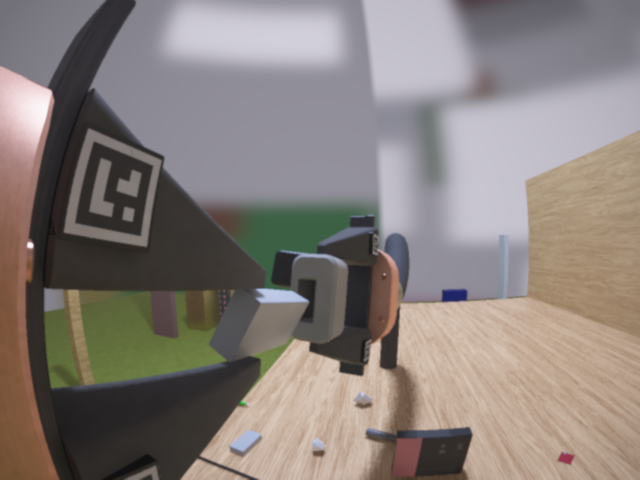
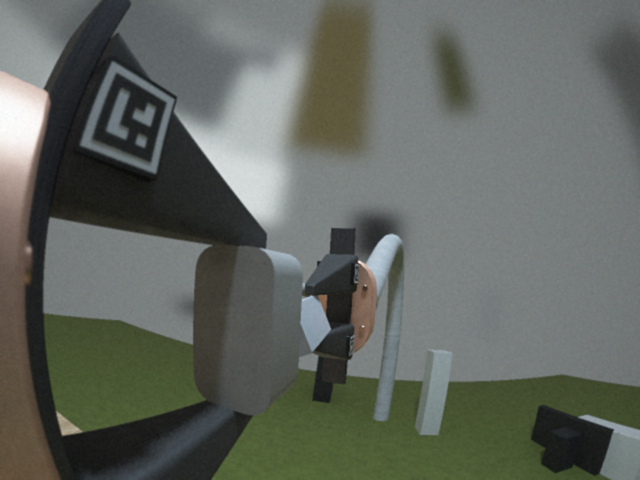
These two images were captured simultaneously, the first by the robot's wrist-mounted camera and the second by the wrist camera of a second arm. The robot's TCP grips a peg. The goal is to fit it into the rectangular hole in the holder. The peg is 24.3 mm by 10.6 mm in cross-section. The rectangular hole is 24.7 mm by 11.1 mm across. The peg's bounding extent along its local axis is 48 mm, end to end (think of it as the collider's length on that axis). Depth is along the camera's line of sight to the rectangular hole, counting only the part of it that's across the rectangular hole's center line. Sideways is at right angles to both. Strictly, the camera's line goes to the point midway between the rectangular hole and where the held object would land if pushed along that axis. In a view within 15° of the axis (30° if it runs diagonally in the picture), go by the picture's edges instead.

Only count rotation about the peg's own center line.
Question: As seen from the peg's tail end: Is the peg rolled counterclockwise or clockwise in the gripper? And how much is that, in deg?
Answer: clockwise, 25°
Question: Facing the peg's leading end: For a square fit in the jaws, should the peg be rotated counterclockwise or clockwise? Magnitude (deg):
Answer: clockwise, 25°
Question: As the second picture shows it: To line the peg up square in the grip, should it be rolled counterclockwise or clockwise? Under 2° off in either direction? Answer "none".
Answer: clockwise
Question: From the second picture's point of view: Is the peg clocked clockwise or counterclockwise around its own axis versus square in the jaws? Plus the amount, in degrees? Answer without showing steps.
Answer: counterclockwise, 25°
